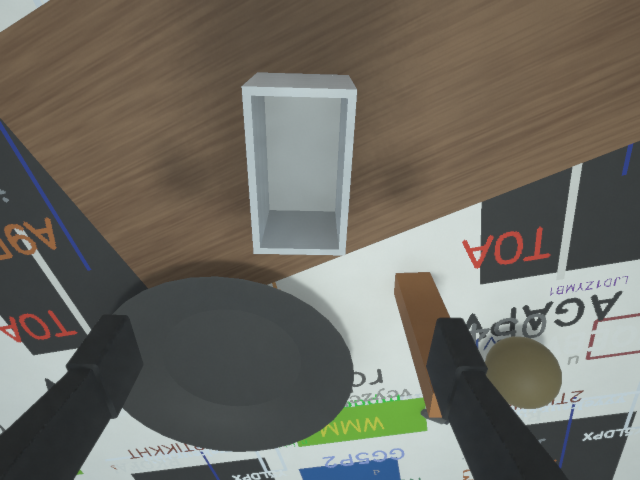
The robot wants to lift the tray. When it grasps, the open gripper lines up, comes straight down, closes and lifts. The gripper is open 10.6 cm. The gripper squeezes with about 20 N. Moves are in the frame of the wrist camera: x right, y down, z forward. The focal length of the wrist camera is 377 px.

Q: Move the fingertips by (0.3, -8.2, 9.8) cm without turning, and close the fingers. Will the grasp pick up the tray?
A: Yes

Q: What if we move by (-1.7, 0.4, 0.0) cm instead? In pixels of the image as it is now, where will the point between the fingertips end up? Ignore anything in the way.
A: (238, 352)

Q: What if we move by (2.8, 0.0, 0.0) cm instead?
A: (361, 342)
